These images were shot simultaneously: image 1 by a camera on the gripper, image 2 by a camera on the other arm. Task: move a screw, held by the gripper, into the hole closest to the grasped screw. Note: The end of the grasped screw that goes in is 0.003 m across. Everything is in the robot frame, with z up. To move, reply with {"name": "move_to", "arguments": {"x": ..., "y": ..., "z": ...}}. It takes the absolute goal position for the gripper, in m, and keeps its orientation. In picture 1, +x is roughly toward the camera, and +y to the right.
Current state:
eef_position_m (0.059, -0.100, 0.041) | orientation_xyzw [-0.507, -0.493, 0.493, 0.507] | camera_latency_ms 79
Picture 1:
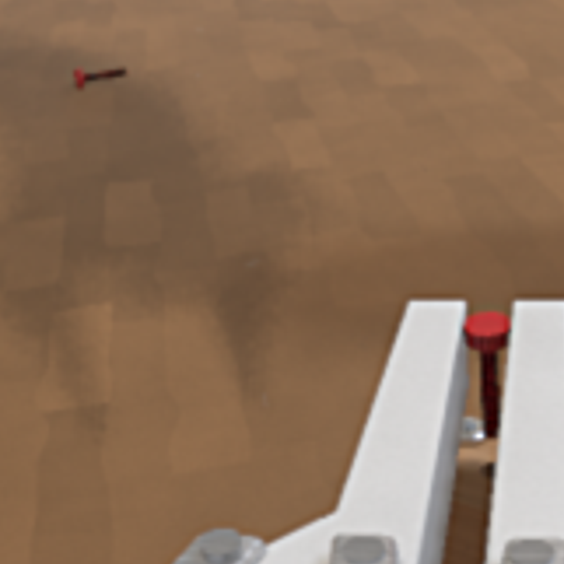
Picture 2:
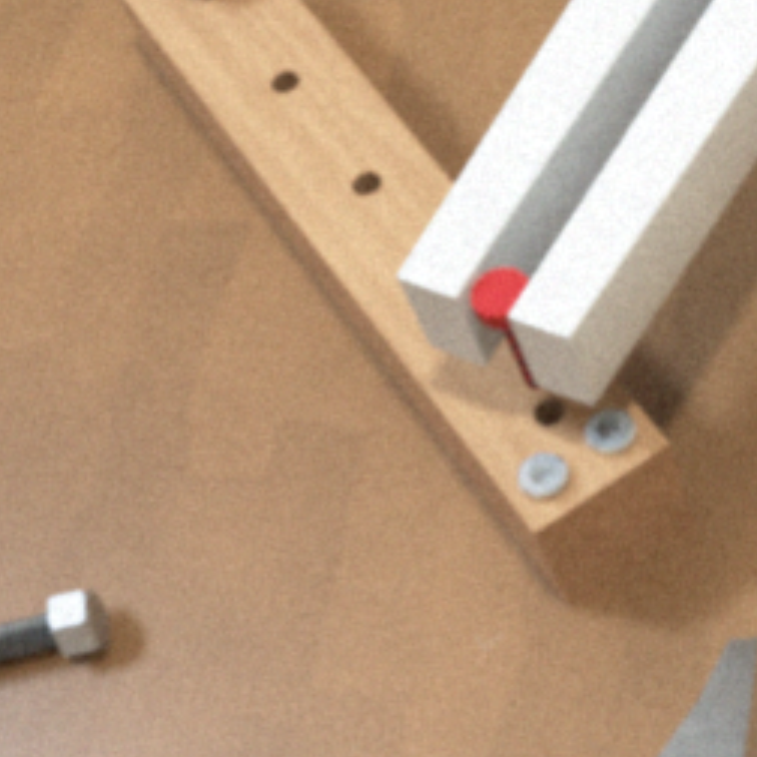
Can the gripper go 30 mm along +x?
{"name": "move_to", "arguments": {"x": 0.089, "y": -0.100, "z": 0.041}}
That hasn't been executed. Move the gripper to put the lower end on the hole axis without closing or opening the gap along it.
{"name": "move_to", "arguments": {"x": 0.059, "y": -0.100, "z": 0.041}}
